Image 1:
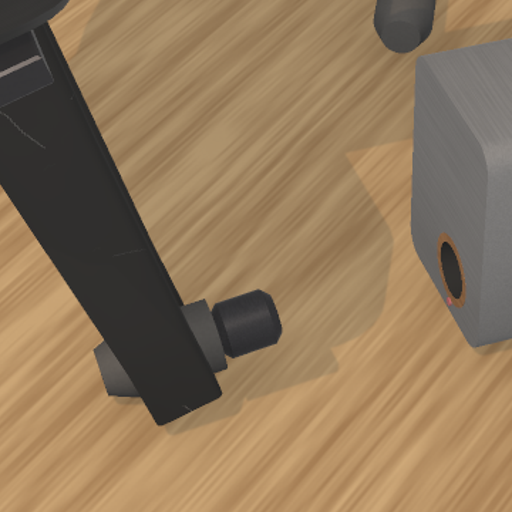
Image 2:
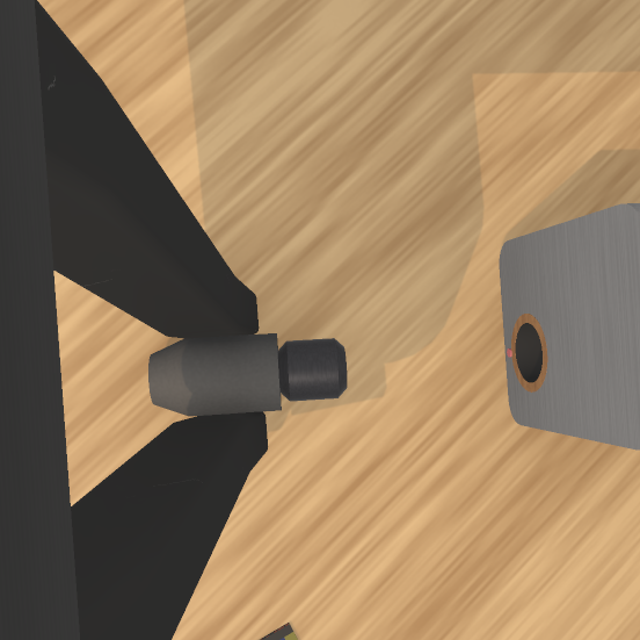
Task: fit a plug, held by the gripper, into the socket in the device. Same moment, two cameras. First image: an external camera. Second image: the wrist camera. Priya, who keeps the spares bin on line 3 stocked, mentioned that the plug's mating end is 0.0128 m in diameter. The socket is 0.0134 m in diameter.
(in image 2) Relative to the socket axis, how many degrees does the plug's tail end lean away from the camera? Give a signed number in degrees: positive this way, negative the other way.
+8

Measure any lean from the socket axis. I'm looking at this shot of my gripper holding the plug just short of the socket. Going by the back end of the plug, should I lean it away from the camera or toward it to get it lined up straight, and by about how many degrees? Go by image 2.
Toward the camera, 8°

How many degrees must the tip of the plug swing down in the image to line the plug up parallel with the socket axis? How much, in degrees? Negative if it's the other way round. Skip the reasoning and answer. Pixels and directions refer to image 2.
-1

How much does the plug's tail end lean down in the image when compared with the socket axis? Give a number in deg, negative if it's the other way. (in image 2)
-1

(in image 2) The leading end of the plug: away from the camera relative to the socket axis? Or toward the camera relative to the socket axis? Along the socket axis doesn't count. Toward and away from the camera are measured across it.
Away

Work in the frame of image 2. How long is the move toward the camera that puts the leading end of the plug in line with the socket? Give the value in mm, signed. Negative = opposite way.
+0.7
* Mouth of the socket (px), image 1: [451, 270]
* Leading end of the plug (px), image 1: [275, 313]
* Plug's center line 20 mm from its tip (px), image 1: [189, 342]
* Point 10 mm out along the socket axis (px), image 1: [410, 279]
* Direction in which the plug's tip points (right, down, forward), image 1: [0.93, -0.31, 0.18]
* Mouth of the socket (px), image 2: [528, 352]
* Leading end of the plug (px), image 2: [345, 367]
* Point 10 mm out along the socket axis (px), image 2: [486, 356]
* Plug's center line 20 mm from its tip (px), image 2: [250, 373]
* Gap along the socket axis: 41.8 mm
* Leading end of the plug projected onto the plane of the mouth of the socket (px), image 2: [527, 352]
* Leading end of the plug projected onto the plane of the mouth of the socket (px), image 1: [451, 272]

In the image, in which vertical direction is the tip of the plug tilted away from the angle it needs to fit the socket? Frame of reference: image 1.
Up

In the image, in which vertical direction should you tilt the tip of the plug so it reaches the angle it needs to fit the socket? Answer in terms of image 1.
Down
